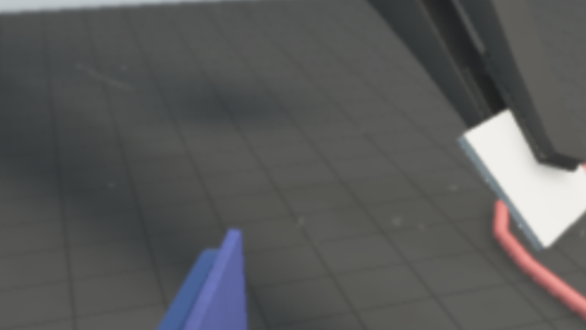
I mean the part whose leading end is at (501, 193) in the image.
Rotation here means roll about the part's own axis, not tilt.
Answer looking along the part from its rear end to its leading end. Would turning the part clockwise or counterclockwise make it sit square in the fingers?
clockwise
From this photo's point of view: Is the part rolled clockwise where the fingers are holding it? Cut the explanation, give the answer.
yes
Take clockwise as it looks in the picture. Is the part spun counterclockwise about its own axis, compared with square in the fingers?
no
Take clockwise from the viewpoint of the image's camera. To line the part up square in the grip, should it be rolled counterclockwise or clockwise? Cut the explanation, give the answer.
counterclockwise
